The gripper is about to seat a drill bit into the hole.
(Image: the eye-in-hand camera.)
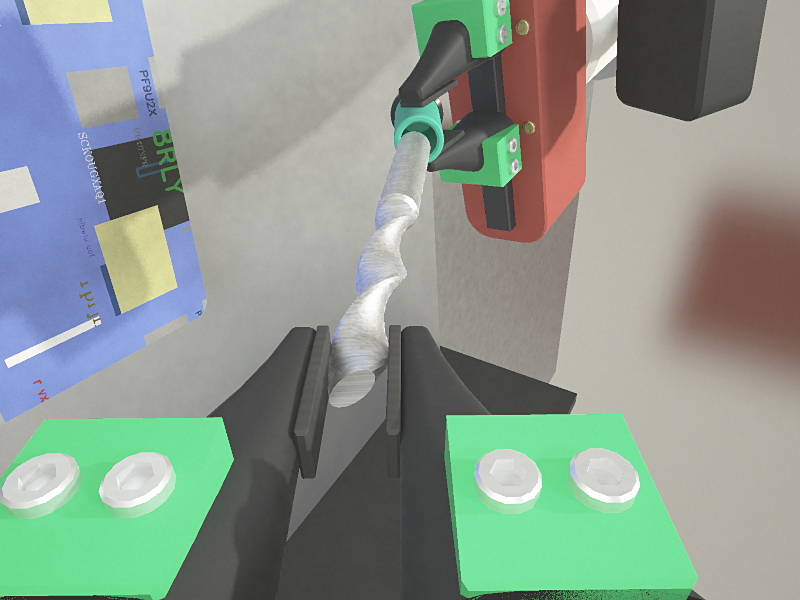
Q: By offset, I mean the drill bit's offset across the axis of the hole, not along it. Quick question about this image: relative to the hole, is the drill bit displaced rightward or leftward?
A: It's displaced leftward.

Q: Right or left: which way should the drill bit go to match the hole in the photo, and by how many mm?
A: Right, 1.4 mm

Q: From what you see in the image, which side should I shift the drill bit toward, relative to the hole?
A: The right

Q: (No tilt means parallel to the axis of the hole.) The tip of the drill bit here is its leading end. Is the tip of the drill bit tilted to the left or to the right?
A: The tip is tilted to the right.

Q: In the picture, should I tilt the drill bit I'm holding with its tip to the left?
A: Yes

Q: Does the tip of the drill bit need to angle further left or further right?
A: Further left
